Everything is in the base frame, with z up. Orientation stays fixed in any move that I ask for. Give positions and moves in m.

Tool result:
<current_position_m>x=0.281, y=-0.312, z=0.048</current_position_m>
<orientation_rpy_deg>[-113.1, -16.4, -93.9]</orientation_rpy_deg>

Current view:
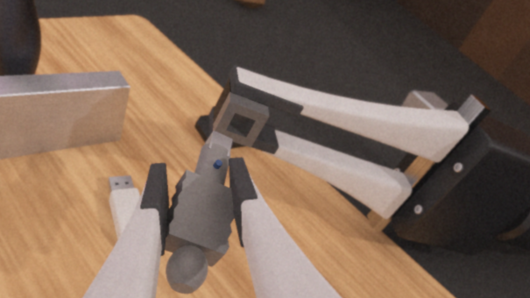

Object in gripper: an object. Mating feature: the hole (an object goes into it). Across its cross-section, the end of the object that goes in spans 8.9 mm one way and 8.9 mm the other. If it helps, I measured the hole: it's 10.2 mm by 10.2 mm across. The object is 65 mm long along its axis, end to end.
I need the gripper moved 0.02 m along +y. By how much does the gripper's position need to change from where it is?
x=0.000, y=0.020, z=0.000
